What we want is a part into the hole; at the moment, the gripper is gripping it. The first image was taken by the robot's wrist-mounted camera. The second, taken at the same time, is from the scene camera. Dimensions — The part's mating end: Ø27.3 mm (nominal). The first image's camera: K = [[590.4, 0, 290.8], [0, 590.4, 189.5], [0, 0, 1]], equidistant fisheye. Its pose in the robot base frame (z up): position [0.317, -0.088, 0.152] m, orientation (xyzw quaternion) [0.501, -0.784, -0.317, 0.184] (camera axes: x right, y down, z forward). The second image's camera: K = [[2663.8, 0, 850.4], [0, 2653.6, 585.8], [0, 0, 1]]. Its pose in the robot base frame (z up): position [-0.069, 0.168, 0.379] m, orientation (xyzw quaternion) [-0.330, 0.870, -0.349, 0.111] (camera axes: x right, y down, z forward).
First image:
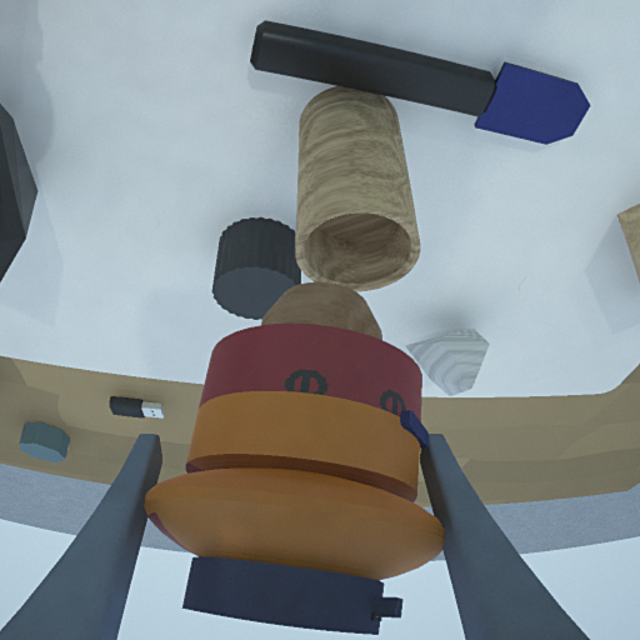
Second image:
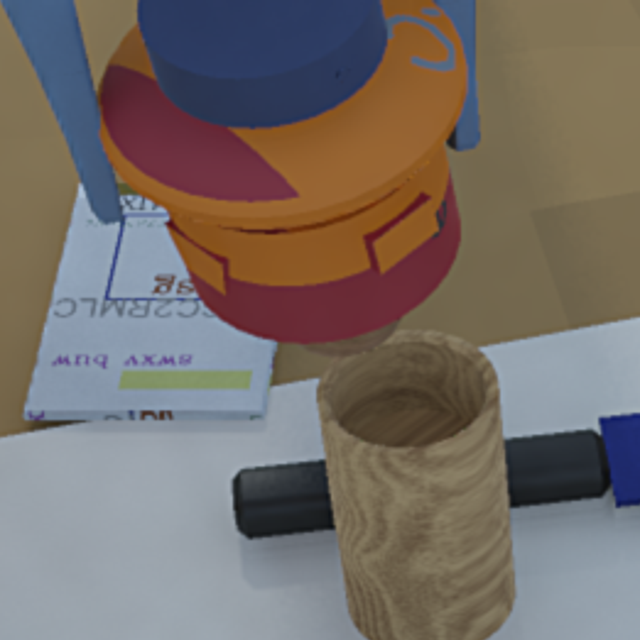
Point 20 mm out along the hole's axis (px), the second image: (398,304)
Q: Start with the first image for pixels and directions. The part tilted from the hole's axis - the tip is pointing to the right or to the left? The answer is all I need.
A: Right
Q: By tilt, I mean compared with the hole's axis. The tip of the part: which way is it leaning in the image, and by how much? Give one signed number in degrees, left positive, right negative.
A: -7°
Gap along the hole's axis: 19 mm
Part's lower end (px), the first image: (324,306)
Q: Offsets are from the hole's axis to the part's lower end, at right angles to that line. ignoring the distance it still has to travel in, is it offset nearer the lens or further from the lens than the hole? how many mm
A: nearer the lens, 3 mm
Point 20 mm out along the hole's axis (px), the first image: (362,318)
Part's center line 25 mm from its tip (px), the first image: (311,406)
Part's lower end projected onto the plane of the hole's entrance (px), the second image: (355,392)
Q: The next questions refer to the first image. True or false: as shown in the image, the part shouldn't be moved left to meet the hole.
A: True
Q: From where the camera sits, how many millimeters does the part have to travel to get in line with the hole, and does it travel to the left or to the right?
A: 9 mm, to the right
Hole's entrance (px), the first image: (358,253)
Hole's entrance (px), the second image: (407,389)
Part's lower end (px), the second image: (344,313)
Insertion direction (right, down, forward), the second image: [-0.04, 0.68, 0.73]
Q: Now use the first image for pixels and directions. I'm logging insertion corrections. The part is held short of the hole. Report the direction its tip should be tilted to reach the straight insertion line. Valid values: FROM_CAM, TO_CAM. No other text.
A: FROM_CAM
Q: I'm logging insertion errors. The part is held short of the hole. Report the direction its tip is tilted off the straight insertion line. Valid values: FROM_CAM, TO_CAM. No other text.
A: TO_CAM
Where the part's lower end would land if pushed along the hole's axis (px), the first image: (324,246)
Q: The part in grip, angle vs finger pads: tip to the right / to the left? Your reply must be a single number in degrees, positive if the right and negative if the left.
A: +8
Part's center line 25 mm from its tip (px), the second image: (316,211)
